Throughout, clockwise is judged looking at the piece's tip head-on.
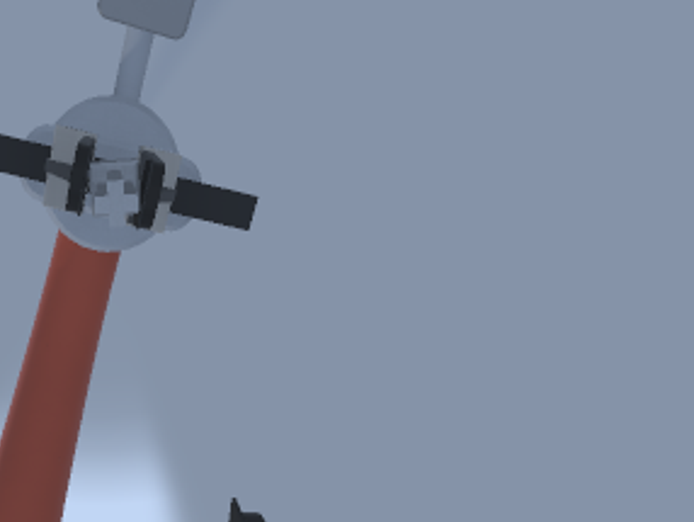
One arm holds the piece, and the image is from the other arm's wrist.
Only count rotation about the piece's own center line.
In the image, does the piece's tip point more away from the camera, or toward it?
toward
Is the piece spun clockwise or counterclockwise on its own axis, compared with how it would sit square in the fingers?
counterclockwise
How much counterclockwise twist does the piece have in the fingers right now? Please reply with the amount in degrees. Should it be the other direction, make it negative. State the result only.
16
